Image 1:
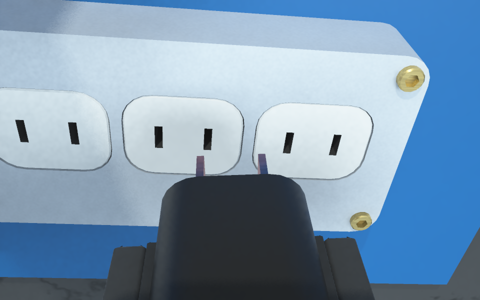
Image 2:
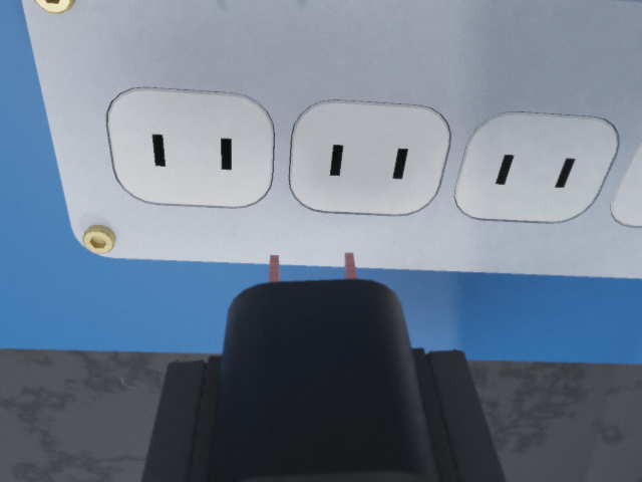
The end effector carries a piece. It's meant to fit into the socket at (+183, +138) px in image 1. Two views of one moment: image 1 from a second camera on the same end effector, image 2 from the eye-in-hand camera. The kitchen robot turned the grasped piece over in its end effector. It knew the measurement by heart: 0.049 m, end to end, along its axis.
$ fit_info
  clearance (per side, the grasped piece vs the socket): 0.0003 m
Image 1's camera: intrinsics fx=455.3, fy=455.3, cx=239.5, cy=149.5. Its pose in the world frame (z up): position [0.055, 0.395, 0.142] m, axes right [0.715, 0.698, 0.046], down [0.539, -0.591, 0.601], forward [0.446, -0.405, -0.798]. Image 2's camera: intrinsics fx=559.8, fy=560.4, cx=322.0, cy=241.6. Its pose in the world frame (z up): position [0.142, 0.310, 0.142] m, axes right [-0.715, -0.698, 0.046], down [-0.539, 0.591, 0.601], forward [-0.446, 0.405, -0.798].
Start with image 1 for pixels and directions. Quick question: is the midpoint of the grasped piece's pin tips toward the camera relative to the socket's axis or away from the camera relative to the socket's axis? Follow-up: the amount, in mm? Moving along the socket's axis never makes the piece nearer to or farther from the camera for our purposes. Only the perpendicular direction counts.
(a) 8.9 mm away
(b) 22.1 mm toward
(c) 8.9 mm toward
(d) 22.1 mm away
c
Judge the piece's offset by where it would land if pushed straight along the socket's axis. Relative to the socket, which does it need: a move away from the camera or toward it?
away
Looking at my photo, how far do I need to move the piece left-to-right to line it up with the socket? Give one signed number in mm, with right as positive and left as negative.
-11.3 mm
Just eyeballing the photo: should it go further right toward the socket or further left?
It should go further left.
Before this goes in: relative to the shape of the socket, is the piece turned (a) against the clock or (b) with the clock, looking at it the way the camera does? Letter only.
a
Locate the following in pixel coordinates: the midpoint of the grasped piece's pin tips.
(231, 165)
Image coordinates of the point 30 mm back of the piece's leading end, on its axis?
(237, 283)
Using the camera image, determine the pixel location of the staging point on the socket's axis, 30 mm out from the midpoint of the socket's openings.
(175, 222)
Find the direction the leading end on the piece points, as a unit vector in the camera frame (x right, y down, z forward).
[-0.05, -0.60, 0.80]
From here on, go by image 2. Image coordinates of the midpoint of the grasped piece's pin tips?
(312, 266)
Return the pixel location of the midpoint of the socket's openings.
(368, 162)
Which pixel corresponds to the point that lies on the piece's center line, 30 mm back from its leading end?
(319, 412)
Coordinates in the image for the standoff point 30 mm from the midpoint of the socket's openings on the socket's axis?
(390, 257)
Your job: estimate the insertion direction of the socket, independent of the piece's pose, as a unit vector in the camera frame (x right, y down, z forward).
[-0.05, -0.60, 0.80]
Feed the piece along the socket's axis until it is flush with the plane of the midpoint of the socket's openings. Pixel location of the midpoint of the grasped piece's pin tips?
(308, 198)
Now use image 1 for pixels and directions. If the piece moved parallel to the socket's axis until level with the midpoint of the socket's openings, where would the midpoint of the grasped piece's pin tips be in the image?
(228, 110)
